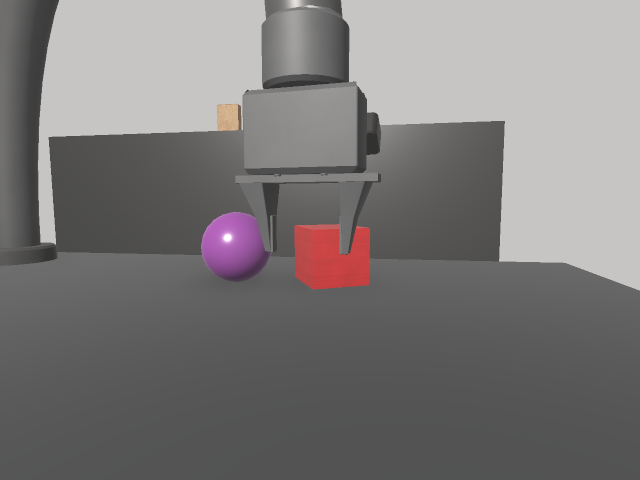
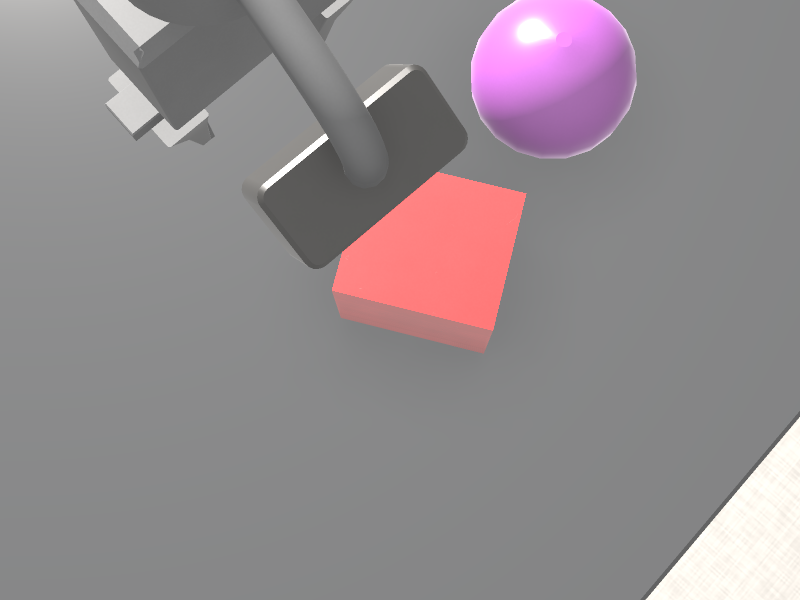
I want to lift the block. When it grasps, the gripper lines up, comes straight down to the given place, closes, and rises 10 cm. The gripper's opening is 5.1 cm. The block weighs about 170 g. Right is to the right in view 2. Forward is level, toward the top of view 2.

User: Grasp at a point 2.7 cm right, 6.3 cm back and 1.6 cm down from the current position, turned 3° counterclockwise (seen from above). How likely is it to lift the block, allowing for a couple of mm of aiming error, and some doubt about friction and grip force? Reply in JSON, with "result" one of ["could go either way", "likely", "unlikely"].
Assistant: {"result": "unlikely"}
